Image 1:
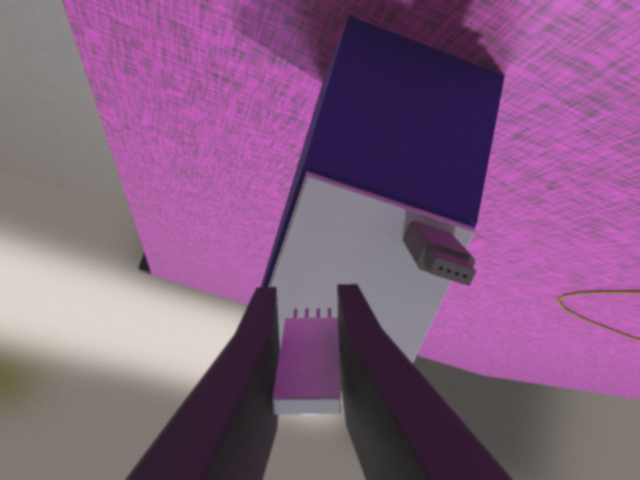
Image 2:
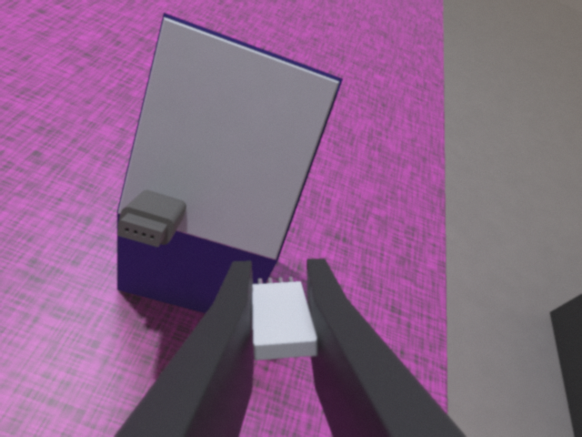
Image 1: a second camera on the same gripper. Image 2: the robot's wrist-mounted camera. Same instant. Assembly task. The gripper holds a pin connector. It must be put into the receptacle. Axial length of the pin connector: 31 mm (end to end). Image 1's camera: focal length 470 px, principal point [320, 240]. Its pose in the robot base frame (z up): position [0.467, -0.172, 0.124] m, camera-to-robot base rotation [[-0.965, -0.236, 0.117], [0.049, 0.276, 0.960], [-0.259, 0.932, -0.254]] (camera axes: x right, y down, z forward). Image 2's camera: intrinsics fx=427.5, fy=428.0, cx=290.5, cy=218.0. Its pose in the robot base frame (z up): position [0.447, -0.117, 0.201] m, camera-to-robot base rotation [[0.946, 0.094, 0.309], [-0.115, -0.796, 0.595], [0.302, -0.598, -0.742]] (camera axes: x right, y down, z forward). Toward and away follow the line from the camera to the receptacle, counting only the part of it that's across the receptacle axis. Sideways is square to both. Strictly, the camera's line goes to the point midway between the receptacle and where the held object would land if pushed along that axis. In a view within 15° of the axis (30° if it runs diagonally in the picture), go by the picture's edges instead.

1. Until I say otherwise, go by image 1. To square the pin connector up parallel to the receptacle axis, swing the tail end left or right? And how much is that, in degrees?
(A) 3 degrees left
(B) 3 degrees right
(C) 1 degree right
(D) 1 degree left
B
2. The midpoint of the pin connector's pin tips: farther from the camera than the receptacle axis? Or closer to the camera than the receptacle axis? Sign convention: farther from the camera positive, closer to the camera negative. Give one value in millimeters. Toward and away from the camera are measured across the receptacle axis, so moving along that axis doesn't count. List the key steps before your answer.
Image 1: tip at [312, 309], receptacle at [453, 272]
Image 2: tip at [275, 279], receptacle at [139, 233]
Let g be the gap along the axis, d the offset away from image 1's camera, and s the offset to the right in image 1
s ≈ -36.3 mm
In image 1 it looks -10.7 mm out along the axis: 0.48 g + 0.84 d + 0.24 s = -10.7
In image 2 it looks -10.7 mm out along the axis: 0.43 g - 0.39 d + 0.81 s = -10.7
Solving: g = 27.2 mm, d = -17.9 mm
Answer: -17.9
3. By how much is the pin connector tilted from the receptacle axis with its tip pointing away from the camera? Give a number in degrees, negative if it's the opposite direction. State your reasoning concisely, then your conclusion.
Tip at [312, 309]
30 mm back along its center line: [307, 401]
If it were straight, that would be at [314, 394]
The difference has a component of 3.5 px farther from the camera
At about 5.15 px/mm, that's 3.5 / 5.15 = 0.7 mm
Its tail end leans asin(0.7 / 30) = 1° that way, so its tip points closer to the camera
Answer: -1
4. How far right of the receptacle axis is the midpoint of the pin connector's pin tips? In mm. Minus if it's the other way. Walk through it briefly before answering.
Tip at [312, 309], receptacle at [453, 272]
Gap along the axis ≈ 27.4 mm
Pushed straight in, it lands at [311, 264]
Its miss has a component of 128.7 px left
Scale that way ≈ 3.55 px/mm
Offset = 128.7 / 3.55 = 36.3 mm
Answer: -36.3
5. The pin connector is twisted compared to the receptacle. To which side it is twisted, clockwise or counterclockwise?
Counterclockwise
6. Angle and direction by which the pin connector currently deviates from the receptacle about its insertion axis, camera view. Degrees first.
20° counterclockwise
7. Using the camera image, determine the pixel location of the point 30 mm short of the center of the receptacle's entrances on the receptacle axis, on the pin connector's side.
[492, 324]
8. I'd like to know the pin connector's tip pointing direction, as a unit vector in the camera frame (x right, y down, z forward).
[0.01, -0.37, 0.93]
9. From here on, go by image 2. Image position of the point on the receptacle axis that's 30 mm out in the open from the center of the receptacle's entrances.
[103, 276]
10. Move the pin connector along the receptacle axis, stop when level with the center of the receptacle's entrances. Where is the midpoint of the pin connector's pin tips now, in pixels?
[273, 240]
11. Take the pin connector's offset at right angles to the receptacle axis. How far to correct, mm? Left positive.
38.4 mm
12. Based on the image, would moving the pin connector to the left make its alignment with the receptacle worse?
No
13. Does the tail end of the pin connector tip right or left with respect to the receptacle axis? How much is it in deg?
Right, 1 degree
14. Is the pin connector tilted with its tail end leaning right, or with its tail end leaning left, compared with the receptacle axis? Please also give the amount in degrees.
Right, 1 degree
